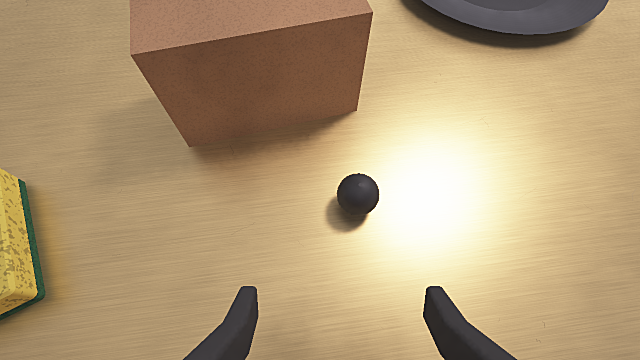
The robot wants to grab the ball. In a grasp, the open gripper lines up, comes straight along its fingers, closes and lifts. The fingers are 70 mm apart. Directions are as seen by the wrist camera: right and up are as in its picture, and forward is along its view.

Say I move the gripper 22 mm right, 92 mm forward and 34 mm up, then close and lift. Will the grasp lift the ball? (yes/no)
yes
